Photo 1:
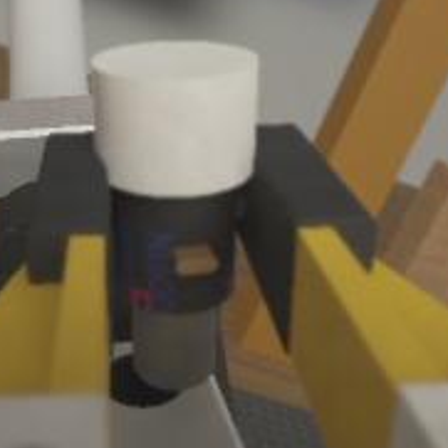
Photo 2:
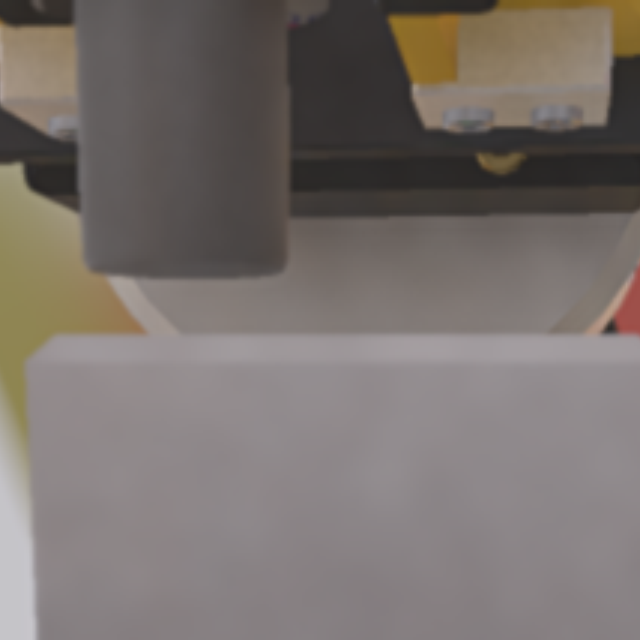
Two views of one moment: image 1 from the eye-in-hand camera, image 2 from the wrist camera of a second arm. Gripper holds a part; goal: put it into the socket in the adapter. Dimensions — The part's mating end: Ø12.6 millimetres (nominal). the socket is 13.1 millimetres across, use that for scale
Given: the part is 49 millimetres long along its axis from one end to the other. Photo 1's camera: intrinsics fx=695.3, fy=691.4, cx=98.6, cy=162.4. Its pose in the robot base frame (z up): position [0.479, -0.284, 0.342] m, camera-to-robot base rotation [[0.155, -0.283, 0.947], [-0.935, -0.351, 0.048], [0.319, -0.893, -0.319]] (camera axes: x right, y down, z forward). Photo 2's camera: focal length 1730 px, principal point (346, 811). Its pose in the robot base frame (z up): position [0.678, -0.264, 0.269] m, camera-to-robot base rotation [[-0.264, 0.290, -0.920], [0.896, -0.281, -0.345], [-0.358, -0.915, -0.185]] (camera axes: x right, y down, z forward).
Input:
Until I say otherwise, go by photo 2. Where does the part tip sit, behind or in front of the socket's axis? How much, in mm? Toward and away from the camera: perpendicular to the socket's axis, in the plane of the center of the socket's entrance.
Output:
3.5 mm behind

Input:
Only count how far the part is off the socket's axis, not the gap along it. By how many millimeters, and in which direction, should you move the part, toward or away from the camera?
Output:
3.5 mm toward the camera
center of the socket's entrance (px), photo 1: (142, 378)
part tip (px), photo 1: (173, 364)
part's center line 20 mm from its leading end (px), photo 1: (173, 251)
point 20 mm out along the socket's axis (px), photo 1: (139, 271)
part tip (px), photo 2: (186, 270)
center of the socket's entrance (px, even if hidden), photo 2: (258, 345)
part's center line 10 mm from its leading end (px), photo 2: (182, 96)
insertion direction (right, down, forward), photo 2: [0.00, 0.98, 0.21]
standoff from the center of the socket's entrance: 4.5 mm
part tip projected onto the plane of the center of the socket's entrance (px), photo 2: (187, 348)
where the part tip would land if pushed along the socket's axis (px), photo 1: (174, 388)

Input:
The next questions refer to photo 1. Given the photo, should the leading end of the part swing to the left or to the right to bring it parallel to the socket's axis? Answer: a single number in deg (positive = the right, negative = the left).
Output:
0

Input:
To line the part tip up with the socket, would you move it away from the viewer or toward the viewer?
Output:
away

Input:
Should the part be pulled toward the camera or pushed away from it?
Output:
pushed
